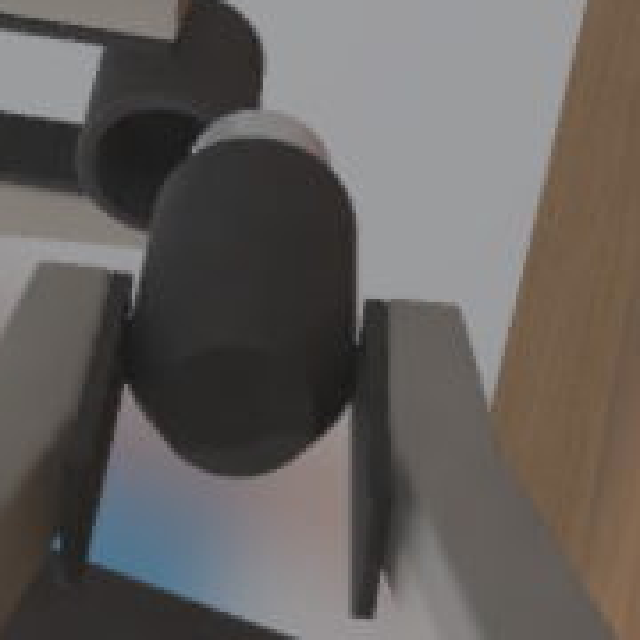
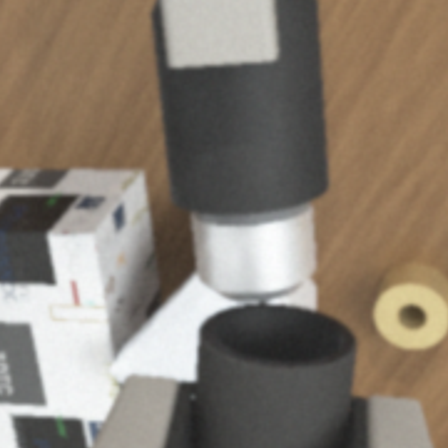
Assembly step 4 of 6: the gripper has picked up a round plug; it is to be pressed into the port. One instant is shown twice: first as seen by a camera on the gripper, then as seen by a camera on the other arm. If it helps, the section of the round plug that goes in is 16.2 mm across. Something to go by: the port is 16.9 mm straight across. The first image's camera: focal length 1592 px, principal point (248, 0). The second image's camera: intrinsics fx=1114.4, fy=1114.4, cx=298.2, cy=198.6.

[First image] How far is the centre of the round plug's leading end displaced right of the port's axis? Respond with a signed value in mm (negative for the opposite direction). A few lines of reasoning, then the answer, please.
Tip at (261, 164), port at (164, 168)
Gap along the axis ≈ 1.8 mm
Pushed straight in, it lands at (262, 154)
Its miss has a component of 94.8 px right
Scale that way ≈ 8.71 px/mm
Offset = 94.8 / 8.71 = 10.9 mm
Final answer: +10.9
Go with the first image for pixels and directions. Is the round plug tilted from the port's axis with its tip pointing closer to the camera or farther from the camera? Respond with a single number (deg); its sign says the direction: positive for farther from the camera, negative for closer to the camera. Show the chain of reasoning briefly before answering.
Tip at (261, 164)
30 mm back along its center line: (245, 312)
If it were straight, that would be at (243, 351)
The difference has a component of 36.8 px closer to the camera
At about 7.7 px/mm, that's 36.8 / 7.7 = 4.8 mm
Its tail end leans asin(4.8 / 30) = 9° that way, so its tip points farther from the camera
Final answer: +9
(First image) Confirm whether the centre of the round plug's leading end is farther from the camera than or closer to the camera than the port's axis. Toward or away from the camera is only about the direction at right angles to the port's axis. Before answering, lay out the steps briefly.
The first image: tip at (261, 164), port at (164, 168)
The second image: tip at (258, 286), port at (278, 333)
Let g be the gap along the axis, d the offset away from the first image's camera, and s the offset to the right in the first image
s ≈ 10.9 mm
In the first image it looks -2.3 mm out along the axis: 0.62 g + 0.79 d - 0.04 s = -2.3
In the second image it looks 6.1 mm out along the axis: 0.91 g - 0.02 d + 0.41 s = 6.1
Solving: g = 1.7 mm, d = -3.7 mm
Final answer: closer
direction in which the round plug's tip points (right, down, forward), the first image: [0.06, -0.38, 0.92]
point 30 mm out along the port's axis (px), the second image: (299, 106)
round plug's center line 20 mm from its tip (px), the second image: (246, 147)
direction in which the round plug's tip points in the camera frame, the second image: [0.07, 0.95, 0.30]
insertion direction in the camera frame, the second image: [-0.09, 0.95, 0.29]
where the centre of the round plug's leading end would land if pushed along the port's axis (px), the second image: (257, 298)
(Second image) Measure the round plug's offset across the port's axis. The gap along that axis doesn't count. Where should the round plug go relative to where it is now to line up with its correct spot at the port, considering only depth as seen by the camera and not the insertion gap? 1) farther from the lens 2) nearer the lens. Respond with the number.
2
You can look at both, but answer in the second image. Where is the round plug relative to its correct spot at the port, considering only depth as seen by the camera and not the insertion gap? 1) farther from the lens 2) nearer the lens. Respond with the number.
1
